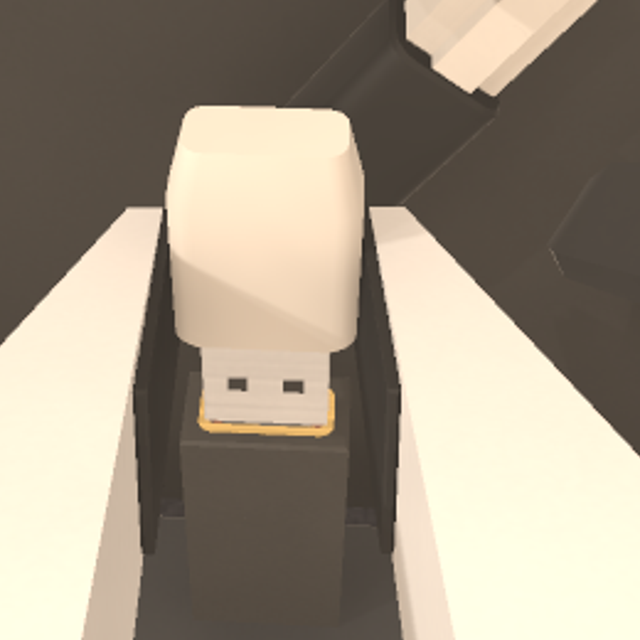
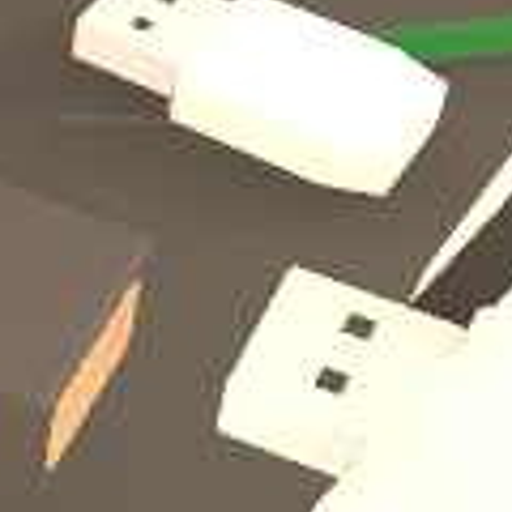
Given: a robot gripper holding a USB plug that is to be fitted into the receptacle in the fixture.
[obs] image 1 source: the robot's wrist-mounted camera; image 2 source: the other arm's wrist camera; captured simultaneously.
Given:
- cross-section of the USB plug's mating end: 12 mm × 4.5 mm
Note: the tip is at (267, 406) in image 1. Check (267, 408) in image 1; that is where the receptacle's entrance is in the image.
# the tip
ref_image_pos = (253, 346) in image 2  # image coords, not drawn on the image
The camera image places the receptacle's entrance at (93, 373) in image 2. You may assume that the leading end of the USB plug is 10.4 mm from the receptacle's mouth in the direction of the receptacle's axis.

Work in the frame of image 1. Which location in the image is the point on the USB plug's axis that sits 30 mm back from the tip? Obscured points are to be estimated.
(265, 171)
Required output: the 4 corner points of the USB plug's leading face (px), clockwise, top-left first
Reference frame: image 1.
(208, 386), (328, 391), (327, 426), (204, 421)
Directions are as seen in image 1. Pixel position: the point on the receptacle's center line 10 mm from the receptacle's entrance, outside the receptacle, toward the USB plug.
(266, 345)
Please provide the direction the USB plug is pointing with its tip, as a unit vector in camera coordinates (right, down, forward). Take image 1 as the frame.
[0.00, 0.72, 0.69]
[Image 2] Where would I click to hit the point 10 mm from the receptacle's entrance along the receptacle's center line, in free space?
(229, 426)
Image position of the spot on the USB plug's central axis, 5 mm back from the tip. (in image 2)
(328, 374)
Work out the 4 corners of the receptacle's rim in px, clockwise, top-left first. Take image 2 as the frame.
(132, 292), (124, 341), (53, 457), (59, 409)
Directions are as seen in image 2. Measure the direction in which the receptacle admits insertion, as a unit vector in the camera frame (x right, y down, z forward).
[-0.90, -0.36, 0.25]
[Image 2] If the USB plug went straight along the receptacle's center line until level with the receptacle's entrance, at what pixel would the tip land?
(103, 289)
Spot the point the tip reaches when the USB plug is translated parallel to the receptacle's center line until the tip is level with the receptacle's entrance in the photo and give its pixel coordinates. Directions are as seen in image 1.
(267, 471)
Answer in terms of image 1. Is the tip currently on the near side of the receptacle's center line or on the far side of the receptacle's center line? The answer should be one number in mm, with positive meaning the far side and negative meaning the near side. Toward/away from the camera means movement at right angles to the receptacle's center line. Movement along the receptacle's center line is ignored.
-9
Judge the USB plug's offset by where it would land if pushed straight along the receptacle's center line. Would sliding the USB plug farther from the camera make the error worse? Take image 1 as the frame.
No
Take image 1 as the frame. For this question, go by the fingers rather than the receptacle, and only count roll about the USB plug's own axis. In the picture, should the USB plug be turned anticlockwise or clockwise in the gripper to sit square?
anticlockwise
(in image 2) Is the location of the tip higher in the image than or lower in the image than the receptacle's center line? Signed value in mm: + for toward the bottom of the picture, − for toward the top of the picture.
-5
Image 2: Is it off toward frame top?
Yes
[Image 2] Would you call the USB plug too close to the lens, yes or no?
Yes
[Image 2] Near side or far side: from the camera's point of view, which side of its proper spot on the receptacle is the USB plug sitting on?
Near side
